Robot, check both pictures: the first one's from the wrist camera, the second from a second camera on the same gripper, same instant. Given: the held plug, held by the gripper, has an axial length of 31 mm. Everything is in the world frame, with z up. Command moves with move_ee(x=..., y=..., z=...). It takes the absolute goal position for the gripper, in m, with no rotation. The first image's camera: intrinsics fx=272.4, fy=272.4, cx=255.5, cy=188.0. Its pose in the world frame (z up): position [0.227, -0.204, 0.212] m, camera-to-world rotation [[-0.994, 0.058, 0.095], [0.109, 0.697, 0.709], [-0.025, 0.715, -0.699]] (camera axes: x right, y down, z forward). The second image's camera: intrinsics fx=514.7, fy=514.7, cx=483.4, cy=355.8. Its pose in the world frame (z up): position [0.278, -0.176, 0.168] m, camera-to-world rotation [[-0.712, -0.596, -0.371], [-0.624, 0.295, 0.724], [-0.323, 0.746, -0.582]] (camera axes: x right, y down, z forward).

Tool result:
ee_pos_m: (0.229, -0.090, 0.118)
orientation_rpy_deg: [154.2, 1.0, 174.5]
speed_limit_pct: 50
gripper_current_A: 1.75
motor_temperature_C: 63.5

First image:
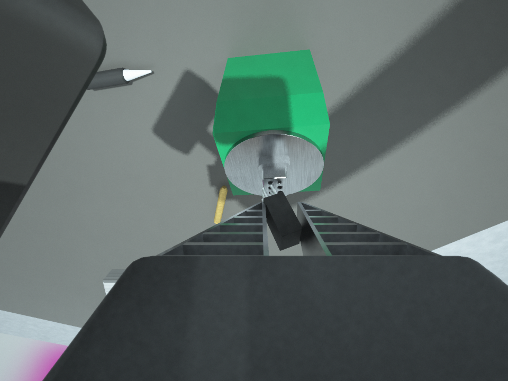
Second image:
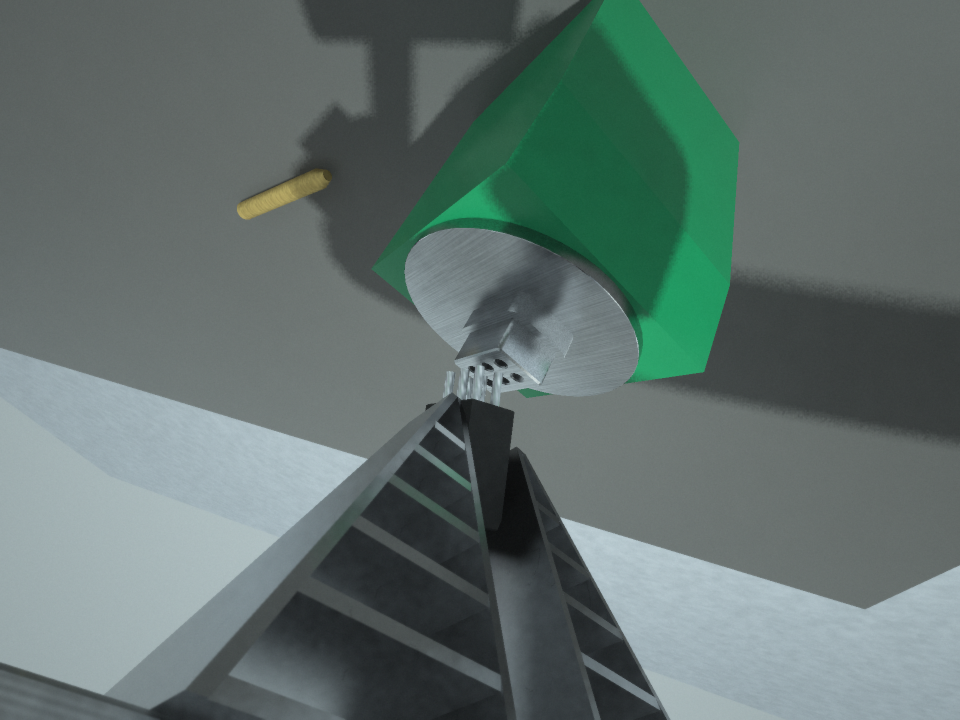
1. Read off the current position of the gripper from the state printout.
(0.229, -0.090, 0.118)
